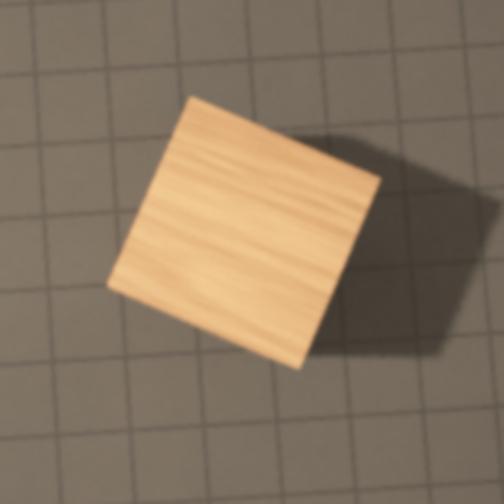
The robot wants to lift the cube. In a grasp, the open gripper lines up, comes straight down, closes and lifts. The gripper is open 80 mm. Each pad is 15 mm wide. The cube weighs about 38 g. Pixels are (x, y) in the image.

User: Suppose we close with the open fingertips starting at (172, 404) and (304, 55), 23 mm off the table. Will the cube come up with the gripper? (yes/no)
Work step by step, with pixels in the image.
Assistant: Way in: clear.
The fingers overlap it by 17 mm from their tips.
Width at the pads: 40 mm
Once gripped, the pads press on it head-on.
Weight: about 38 g
Center of mass: (229, 239), 1 mm horizontally from the middle of where it's gripped
The pads can hold that.
Answer: yes
